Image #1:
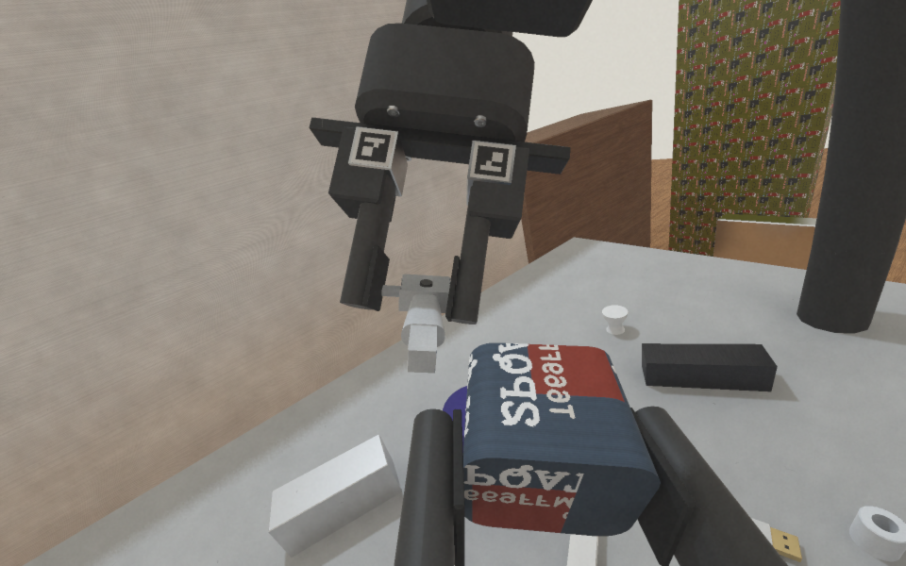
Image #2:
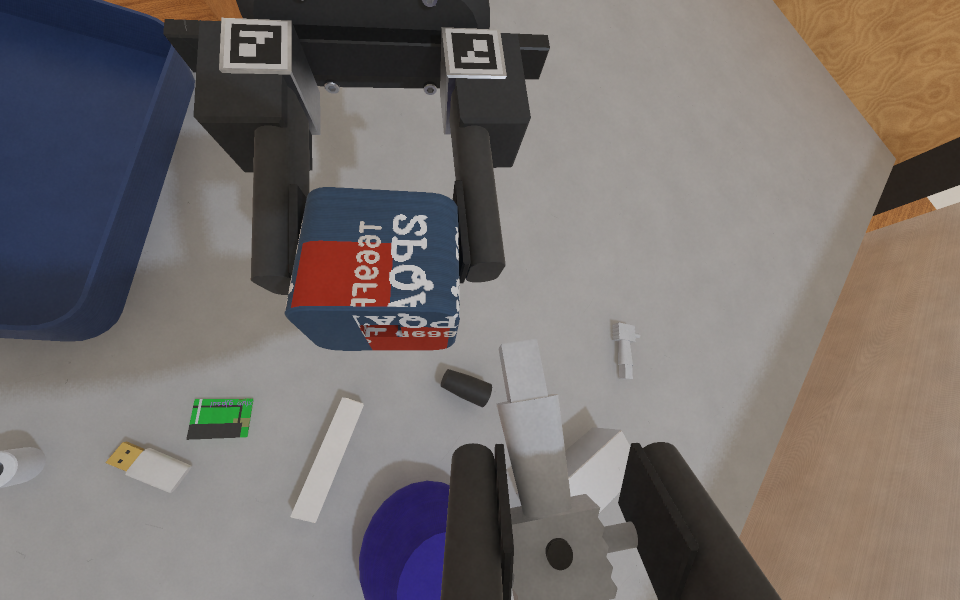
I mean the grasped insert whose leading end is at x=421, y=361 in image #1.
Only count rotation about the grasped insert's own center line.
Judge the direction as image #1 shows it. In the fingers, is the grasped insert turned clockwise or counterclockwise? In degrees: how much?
counterclockwise, 1.0°

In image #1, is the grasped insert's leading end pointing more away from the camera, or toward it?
toward
